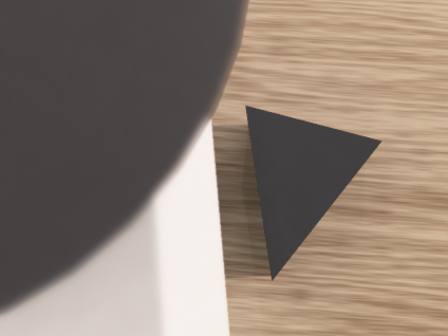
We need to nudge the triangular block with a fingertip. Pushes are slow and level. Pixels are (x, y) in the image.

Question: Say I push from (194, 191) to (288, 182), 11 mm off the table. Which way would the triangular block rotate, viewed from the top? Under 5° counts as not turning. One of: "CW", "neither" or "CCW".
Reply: neither
